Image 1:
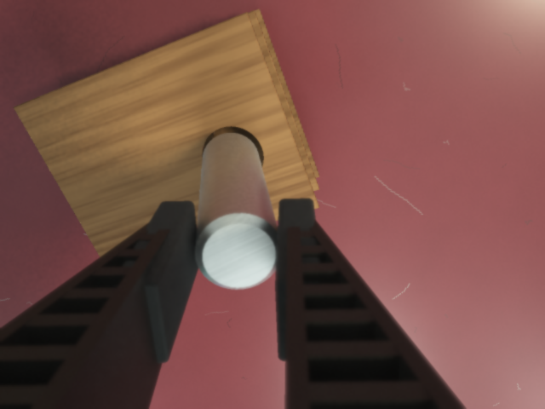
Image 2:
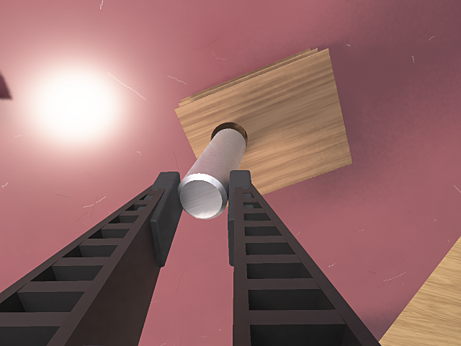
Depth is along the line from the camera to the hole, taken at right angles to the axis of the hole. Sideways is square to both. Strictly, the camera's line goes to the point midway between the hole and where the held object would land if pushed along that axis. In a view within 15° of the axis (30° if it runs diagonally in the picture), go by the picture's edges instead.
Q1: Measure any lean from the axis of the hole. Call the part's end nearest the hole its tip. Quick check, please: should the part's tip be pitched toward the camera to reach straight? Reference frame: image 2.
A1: Yes
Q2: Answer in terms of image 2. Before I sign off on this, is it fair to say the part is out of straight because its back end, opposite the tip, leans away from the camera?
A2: No
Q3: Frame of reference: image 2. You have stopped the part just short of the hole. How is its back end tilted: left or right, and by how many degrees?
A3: Left, 11°
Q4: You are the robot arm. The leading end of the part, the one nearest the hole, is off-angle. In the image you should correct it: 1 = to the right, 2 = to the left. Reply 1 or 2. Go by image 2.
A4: 2
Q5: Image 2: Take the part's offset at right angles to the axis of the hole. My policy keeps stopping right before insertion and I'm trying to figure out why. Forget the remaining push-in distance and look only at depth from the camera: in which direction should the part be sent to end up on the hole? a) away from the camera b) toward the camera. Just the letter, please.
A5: b
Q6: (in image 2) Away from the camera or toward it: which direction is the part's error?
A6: Away from the camera.
